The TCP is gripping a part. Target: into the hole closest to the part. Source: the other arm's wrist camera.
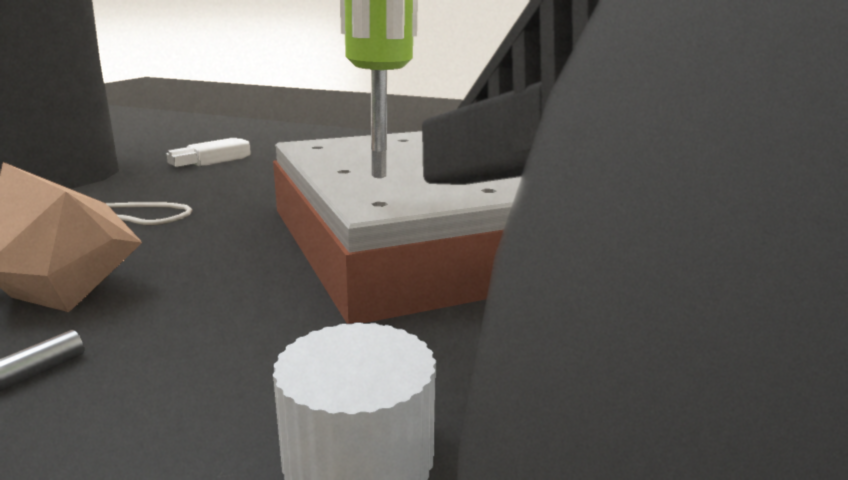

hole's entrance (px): [379, 204]
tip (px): [378, 176]
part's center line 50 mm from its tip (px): [379, 28]
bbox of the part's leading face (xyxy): [371, 174, 386, 178]
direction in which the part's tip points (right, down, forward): [-0.03, 0.91, 0.41]
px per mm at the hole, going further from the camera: 0.9
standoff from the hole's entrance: 0.0104 m
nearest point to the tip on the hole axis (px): [379, 176]
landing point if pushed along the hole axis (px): [379, 204]
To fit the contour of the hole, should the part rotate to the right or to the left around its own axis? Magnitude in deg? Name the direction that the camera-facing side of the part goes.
Hard to tell from this view: somewhere between 12 deg left and 19 deg right. A closer look or another angle would help.
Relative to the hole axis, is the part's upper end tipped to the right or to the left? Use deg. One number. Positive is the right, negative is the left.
1
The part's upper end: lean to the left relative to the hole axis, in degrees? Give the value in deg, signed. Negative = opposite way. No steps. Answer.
-1
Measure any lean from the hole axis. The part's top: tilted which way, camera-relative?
Toward the camera.
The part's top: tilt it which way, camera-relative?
Away from the camera.
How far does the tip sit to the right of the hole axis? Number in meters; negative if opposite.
-0.0001
